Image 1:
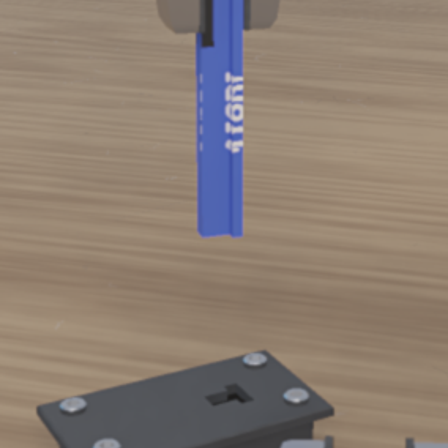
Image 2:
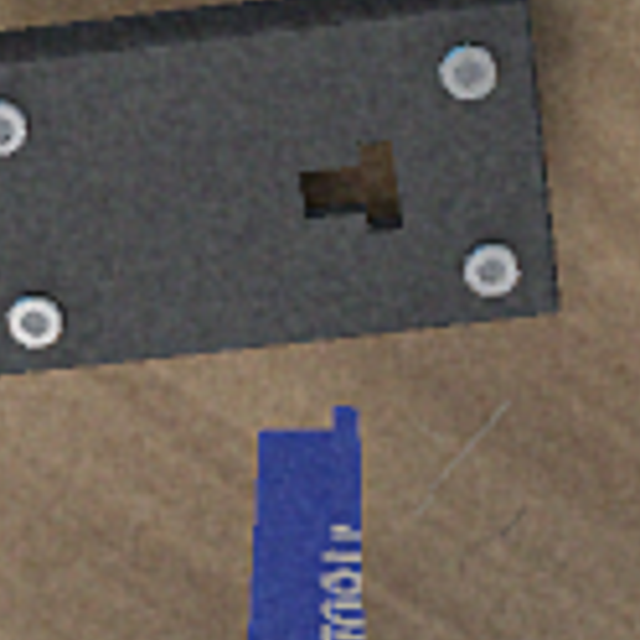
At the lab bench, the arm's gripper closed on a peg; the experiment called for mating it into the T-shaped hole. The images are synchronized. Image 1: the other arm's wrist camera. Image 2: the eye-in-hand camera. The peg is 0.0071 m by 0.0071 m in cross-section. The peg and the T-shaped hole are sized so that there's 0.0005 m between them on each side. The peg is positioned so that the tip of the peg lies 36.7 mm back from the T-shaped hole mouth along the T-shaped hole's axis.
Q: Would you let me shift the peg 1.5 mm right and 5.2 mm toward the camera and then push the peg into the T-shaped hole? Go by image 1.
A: No. That move goes the wrong way. Roll the peg 8.4° counterclockwise, as seen from its back end. Shift the peg 1.5 mm right and 5.2 mm away from the camera. Then slide it straight in.
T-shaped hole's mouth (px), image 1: (226, 396)
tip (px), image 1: (218, 232)
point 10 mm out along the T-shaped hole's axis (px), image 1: (226, 350)
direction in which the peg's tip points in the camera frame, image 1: [-0.03, 0.97, 0.26]
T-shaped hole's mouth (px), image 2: (349, 190)
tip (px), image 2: (308, 450)
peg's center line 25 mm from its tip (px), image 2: (304, 638)
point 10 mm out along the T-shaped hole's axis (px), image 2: (349, 240)
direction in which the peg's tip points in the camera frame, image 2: [0.01, -0.33, 0.94]
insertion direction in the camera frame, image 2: [0.01, -0.33, 0.94]
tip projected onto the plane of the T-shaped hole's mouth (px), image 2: (312, 239)
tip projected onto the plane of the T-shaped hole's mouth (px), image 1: (219, 409)
